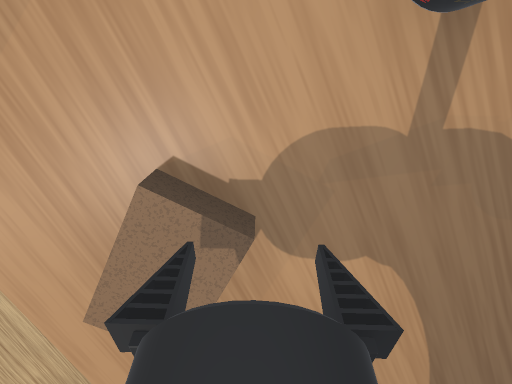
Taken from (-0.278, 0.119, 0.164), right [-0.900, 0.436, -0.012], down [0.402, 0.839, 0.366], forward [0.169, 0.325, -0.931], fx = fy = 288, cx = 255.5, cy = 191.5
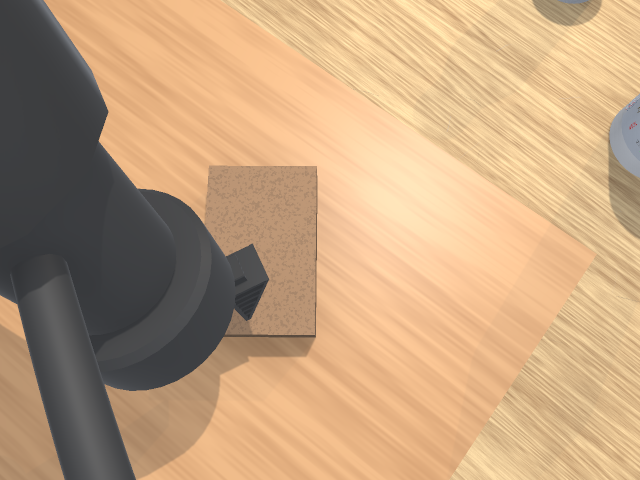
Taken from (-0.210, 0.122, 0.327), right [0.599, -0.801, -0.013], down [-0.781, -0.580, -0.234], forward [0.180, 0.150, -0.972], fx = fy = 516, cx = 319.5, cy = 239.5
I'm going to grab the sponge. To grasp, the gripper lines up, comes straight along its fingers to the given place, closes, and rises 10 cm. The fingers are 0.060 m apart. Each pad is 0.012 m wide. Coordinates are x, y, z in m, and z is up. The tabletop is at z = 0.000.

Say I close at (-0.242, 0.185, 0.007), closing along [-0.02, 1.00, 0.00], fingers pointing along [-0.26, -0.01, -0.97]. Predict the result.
It slips out as the fingers close.
